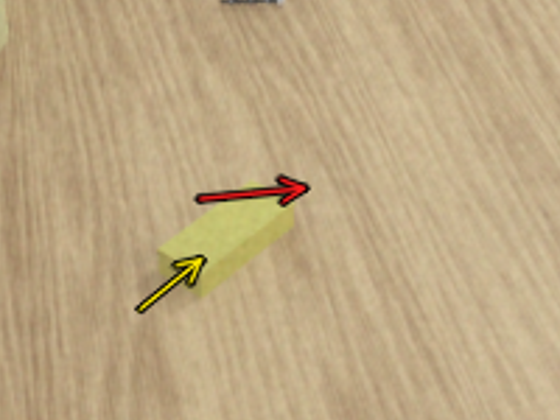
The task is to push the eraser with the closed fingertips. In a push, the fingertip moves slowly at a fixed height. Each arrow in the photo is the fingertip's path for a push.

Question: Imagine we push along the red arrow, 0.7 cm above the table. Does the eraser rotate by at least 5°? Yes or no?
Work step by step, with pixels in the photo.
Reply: The push goes from (199, 198) to (303, 188).
In the photo, it goes mostly right.
The center of mass is at (227, 237).
The push's line passes above the center of mass.
Pushing right, above the center of mass, turns it clockwise.
Answer: Yes
